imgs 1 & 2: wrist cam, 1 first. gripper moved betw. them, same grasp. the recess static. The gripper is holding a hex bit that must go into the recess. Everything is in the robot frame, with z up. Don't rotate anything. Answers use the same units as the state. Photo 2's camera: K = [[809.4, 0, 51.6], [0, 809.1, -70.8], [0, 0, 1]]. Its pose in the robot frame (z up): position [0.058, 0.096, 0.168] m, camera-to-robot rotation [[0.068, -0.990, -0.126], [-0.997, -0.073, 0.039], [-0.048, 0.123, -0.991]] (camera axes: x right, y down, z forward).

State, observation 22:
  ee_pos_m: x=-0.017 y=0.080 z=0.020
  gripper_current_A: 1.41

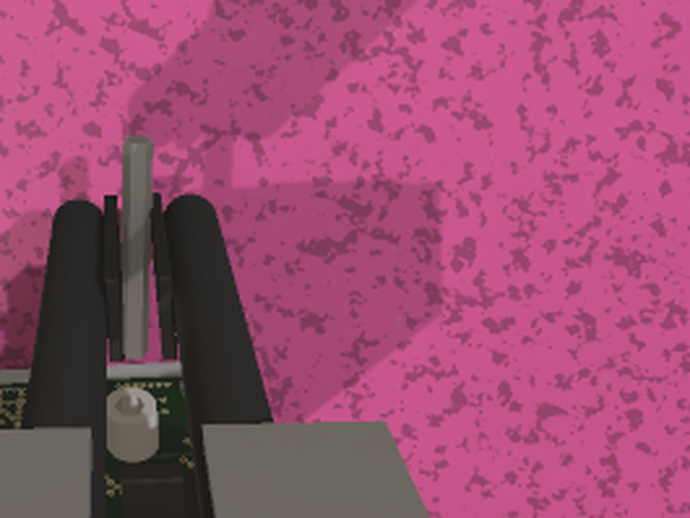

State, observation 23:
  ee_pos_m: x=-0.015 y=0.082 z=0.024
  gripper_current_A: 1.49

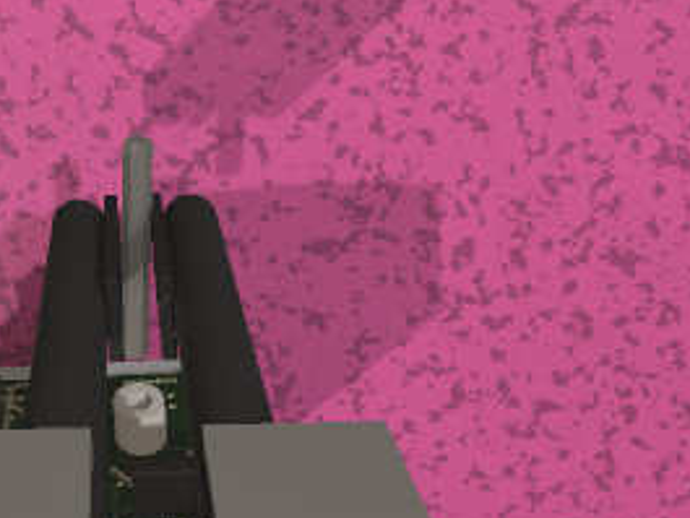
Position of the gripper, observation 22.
x=-0.017 y=0.080 z=0.020
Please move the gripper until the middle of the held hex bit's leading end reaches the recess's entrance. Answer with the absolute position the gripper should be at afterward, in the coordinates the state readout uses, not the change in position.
x=-0.028 y=0.080 z=0.019
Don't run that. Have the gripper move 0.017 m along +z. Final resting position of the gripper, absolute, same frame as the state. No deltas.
x=-0.015 y=0.082 z=0.041
